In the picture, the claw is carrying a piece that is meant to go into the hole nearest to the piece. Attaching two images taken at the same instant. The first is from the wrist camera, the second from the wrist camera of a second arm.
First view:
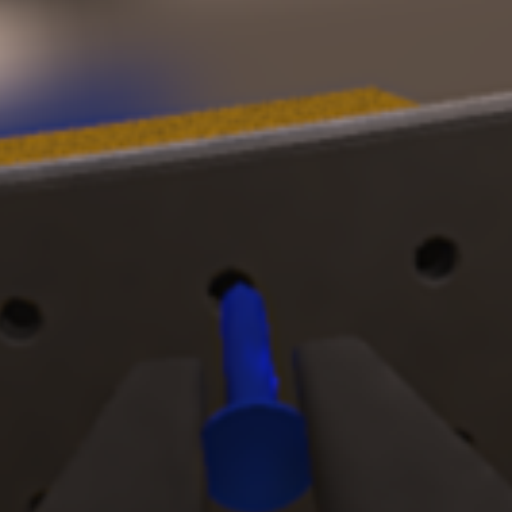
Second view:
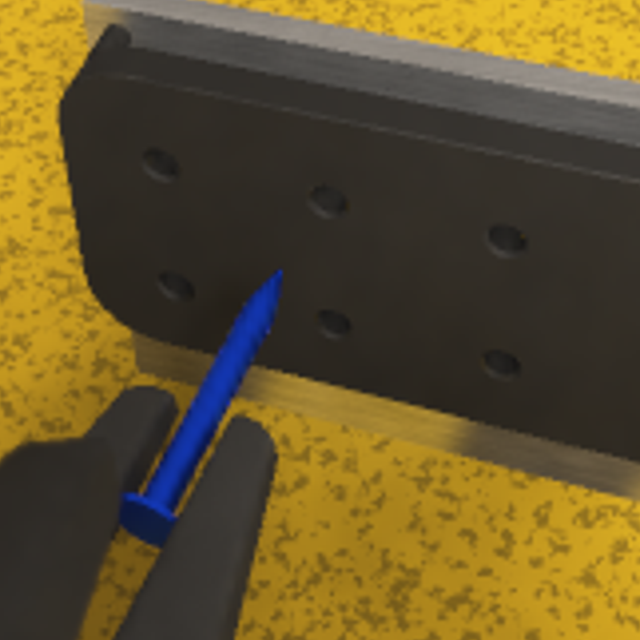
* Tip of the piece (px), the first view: (240, 286)
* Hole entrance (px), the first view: (229, 293)
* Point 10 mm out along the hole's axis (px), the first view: (236, 312)
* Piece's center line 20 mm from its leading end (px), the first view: (246, 351)
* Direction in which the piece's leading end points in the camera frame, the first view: [0.07, -0.14, 0.99]
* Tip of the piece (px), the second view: (280, 270)
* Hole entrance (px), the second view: (327, 202)
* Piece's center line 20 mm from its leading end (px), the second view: (224, 378)
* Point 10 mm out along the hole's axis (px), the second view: (307, 245)
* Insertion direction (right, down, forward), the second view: [0.33, -0.56, 0.76]
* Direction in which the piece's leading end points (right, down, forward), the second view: [0.39, -0.63, 0.67]
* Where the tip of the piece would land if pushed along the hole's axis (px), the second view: (327, 173)
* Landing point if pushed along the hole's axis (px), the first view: (225, 247)
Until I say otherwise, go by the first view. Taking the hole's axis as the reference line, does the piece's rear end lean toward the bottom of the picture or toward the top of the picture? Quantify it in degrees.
6° down
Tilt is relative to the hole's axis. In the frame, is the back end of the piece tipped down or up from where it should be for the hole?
down
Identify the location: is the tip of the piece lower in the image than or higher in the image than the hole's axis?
Higher
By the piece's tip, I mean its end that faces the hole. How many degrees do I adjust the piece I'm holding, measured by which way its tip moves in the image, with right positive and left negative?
-3°
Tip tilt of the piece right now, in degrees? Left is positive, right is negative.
-3°
